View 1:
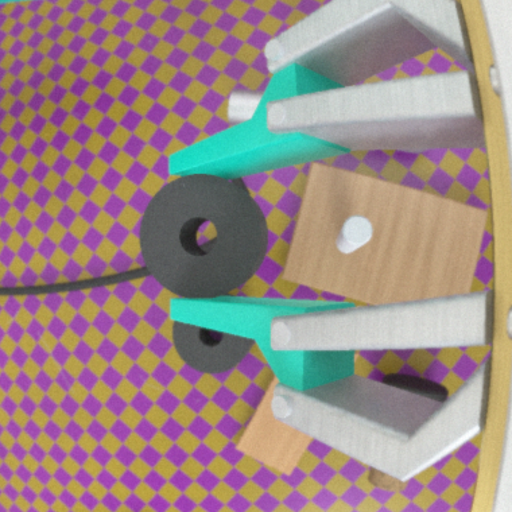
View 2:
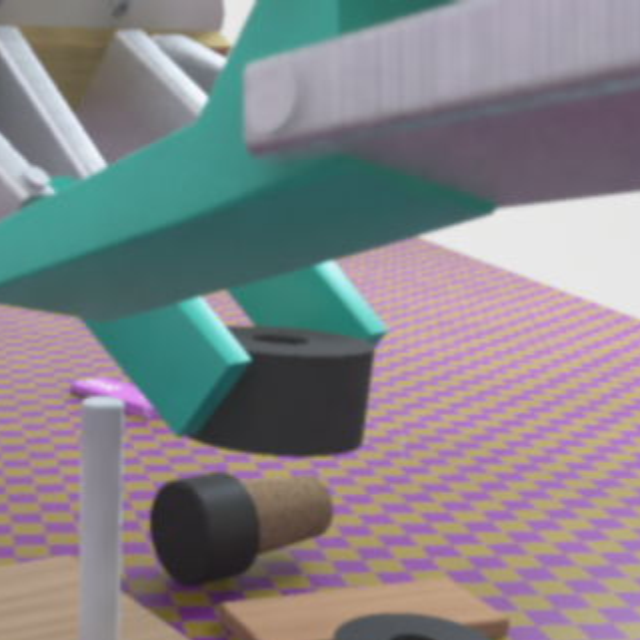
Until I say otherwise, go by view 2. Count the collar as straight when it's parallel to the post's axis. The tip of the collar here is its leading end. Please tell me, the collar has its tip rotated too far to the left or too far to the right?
Too far to the left.

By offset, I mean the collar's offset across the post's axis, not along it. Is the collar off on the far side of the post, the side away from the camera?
No

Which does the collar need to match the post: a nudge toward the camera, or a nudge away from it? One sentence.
It needs a nudge away from the camera.

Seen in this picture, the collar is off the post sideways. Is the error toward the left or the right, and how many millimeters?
Toward the right, 33.1 mm

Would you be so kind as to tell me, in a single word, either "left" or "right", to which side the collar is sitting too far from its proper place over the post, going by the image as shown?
right

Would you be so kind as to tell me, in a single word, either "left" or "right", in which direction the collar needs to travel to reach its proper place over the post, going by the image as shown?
left

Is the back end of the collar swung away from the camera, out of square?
Yes

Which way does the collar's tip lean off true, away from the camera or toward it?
Toward
